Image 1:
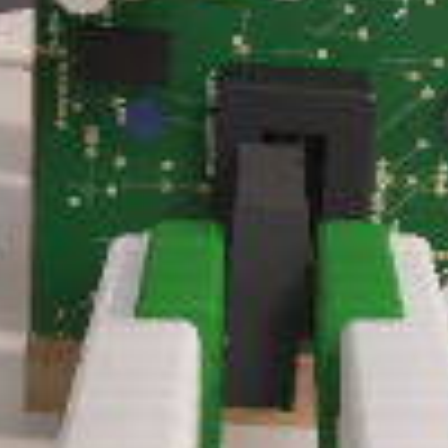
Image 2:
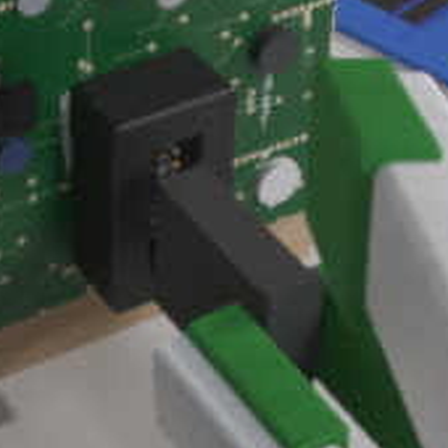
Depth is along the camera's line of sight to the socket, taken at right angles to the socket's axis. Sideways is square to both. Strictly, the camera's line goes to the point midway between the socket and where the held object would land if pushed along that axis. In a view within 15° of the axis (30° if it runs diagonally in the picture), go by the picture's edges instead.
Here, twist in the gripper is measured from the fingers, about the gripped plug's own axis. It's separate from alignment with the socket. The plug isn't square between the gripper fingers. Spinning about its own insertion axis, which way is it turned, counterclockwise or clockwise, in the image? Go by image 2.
clockwise
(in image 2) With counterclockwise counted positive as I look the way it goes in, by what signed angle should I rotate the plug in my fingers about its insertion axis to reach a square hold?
4°
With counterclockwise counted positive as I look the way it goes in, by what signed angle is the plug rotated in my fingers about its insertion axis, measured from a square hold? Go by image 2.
-4°
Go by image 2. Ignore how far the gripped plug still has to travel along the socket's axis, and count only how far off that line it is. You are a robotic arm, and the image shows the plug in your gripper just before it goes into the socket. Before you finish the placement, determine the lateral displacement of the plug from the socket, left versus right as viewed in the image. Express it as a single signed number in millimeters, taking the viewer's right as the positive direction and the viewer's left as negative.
-2 mm
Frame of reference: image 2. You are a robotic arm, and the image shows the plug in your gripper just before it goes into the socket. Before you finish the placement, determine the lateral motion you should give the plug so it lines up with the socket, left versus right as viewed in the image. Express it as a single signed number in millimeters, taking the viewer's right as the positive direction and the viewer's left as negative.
+2 mm
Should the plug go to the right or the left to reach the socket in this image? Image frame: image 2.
The right
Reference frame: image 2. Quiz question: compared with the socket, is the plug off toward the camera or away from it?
Toward it
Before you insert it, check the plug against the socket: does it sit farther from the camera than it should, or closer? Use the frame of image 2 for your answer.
Closer
